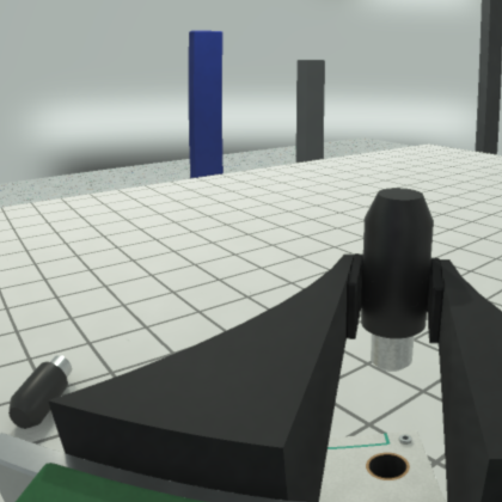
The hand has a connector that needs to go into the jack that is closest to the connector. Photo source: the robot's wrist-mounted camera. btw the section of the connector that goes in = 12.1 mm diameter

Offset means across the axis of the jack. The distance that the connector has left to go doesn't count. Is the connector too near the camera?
No
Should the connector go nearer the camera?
Yes
